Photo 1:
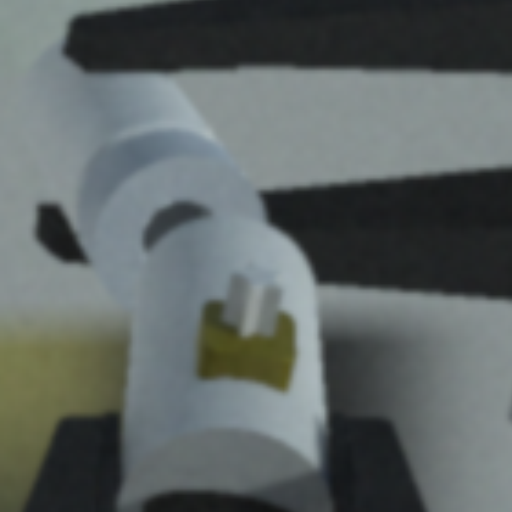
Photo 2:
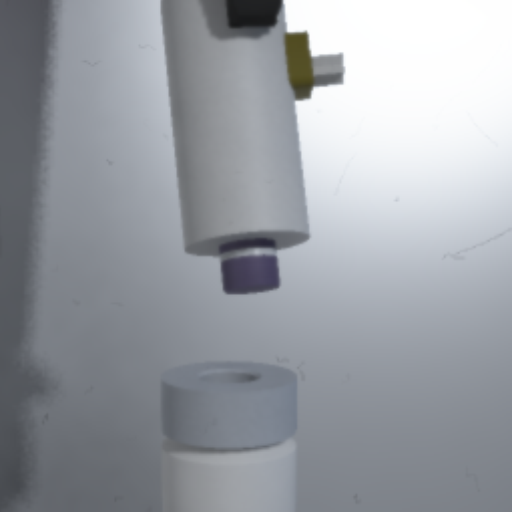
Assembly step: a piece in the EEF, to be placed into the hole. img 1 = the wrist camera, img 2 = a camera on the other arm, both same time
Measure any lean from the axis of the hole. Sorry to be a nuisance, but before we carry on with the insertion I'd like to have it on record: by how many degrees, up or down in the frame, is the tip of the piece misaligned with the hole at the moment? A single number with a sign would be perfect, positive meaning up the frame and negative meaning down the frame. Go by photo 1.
+3°
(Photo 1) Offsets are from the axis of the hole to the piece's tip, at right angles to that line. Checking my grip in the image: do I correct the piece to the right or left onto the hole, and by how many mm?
Left, 0.9 mm
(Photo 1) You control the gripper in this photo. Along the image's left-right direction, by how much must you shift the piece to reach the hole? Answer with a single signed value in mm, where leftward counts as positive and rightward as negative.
+0.9 mm
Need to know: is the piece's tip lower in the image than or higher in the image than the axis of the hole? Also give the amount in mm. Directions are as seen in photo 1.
2.4 mm higher
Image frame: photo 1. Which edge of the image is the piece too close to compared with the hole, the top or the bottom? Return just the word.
top
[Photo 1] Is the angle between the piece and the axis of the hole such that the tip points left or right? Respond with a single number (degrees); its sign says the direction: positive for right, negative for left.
17
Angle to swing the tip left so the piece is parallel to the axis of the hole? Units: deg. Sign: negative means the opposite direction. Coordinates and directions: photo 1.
17
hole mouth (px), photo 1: [180, 239]
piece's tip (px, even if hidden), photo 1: [224, 262]
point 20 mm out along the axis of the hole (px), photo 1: [252, 352]
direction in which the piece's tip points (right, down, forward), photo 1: [0.03, -0.41, 0.91]
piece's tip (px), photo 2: [252, 289]
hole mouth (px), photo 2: [228, 375]
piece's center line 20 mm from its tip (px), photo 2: [233, 110]
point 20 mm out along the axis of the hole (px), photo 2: [228, 194]
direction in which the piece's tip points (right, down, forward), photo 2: [0.10, 0.99, -0.09]
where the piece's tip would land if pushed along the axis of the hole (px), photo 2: [251, 376]
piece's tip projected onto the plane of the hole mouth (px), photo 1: [191, 212]
